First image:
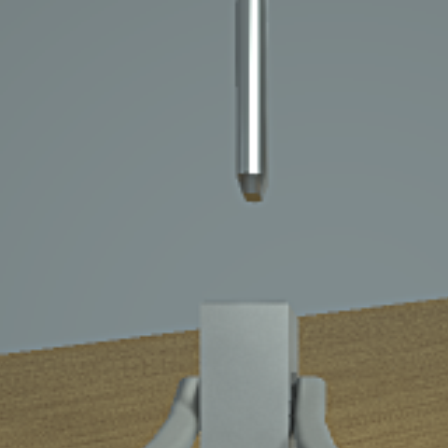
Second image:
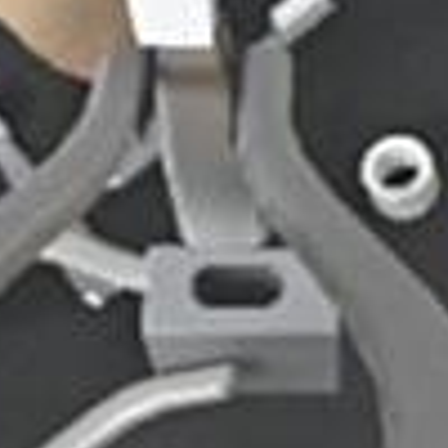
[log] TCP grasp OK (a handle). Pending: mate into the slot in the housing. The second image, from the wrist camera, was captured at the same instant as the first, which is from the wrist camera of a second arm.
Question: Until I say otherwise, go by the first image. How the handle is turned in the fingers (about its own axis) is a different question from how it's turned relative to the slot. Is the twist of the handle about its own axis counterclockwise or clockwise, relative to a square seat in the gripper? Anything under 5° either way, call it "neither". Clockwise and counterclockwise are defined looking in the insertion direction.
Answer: neither
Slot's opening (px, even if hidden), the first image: (251, 307)
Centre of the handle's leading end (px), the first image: (252, 197)
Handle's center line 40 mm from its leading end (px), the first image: (252, 30)
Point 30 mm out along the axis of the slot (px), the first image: (251, 183)
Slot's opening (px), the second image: (236, 286)
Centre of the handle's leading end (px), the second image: (227, 239)
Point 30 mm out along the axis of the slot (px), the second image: (227, 230)
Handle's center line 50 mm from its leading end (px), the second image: (206, 117)
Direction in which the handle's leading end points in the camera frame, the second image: [-0.02, 0.49, 0.87]
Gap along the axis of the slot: 26.4 mm
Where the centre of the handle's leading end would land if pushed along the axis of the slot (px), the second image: (235, 288)
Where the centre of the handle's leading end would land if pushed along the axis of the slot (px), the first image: (252, 307)

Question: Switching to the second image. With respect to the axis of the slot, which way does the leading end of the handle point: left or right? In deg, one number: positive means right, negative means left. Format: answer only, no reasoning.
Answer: 0
